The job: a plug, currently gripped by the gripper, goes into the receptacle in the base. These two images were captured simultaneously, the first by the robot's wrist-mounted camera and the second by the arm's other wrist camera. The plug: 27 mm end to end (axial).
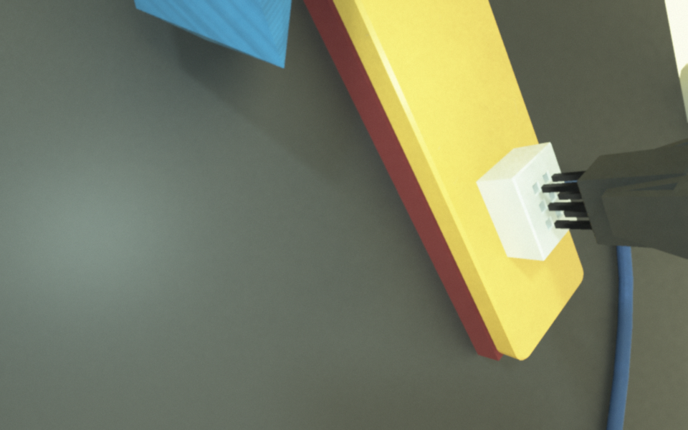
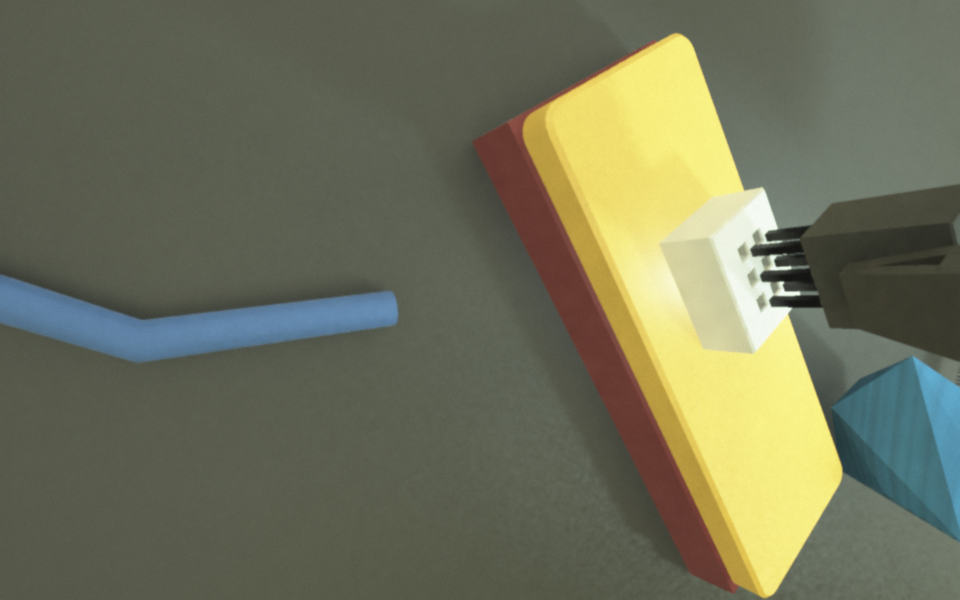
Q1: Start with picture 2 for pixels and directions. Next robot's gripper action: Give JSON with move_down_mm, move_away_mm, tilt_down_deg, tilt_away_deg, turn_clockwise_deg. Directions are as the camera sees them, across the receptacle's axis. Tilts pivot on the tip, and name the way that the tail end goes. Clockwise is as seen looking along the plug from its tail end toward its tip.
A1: {"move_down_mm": 0.1, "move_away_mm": -0.1, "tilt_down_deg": 0, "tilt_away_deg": 0, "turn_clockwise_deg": 0}
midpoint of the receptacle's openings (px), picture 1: [548, 200]
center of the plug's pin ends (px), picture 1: [554, 201]
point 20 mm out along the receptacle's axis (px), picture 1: [647, 197]
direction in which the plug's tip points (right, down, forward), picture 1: [-0.52, 0.00, 0.86]
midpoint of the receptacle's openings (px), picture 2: [760, 270]
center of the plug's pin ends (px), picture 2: [769, 268]
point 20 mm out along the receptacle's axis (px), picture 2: [899, 263]
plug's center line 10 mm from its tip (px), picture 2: [833, 265]
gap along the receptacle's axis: 2 mm
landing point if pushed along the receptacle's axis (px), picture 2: [760, 269]
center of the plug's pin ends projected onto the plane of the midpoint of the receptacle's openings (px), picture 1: [548, 201]
